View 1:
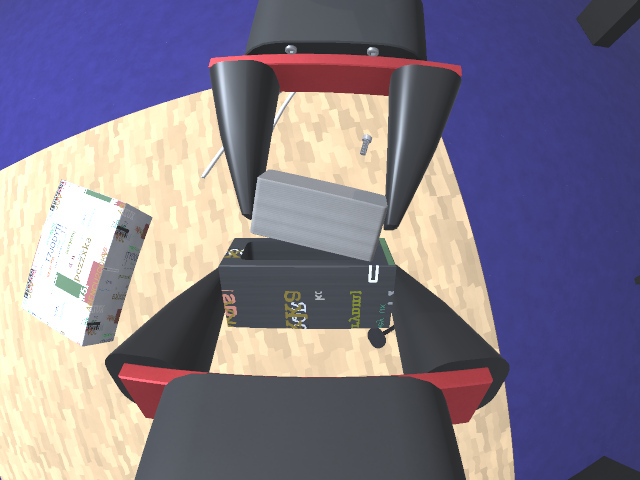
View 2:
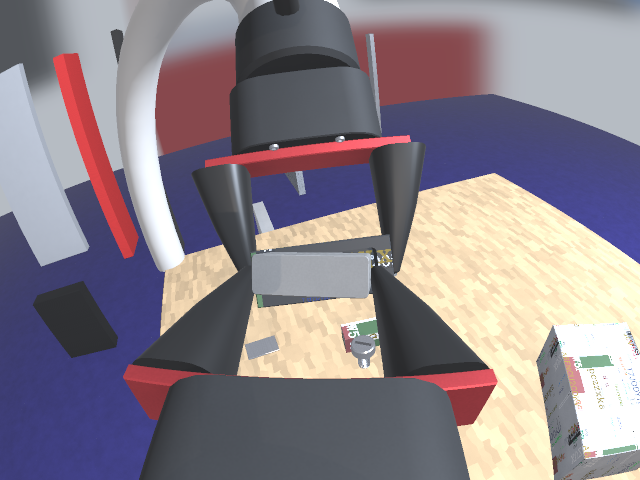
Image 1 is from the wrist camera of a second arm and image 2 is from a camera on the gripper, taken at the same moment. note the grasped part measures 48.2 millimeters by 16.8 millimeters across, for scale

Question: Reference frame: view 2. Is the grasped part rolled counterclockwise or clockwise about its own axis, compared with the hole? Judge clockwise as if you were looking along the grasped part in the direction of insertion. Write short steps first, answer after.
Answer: Across its leading end, its midline runs from (318, 288) to (318, 252)
Matched to the hole, that would run from (320, 288) to (316, 252)
So it's rolled about 7° clockwise
Answer: Clockwise
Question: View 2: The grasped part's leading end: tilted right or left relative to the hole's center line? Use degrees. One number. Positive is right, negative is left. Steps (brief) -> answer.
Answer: Leading end at (318, 270)
20 mm back along its center line: (309, 275)
If it were straight, that would be at (318, 275)
The difference has a component of 9.9 px left
At about 2.48 px/mm, that's 9.9 / 2.48 = 4.0 mm
Its back end leans asin(4.0 / 20) = 12° that way, so its leading end points right
Answer: 12
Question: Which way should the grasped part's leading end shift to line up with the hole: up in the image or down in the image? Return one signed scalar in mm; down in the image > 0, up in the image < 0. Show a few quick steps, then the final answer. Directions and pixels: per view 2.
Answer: Leading end at (318, 270), hole at (327, 272)
Gap along the axis ≈ 5.4 mm
Pushed straight in, it lands at (318, 269)
Its miss has a component of 2.3 px up in the image
Scale that way ≈ 2.1 px/mm
Offset = 2.3 / 2.1 = 1.1 mm
Answer: 1.1
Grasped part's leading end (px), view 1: (313, 239)
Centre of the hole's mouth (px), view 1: (303, 250)
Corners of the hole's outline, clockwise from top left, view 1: (247, 241), (361, 241), (366, 259), (239, 259)
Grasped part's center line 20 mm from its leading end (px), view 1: (323, 191)
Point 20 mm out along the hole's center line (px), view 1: (302, 203)
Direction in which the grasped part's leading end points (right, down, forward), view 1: [-0.20, 0.89, 0.40]
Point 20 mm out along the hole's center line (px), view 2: (329, 276)
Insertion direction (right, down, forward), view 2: [-0.02, -0.01, 1.00]
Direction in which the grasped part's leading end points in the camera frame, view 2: [0.18, -0.02, 0.98]
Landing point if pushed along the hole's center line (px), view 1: (313, 251)
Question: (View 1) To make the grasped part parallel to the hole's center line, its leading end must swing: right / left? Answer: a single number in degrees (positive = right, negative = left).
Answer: 11
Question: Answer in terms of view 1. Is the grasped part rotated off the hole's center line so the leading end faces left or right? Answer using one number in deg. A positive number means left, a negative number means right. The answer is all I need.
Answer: 11
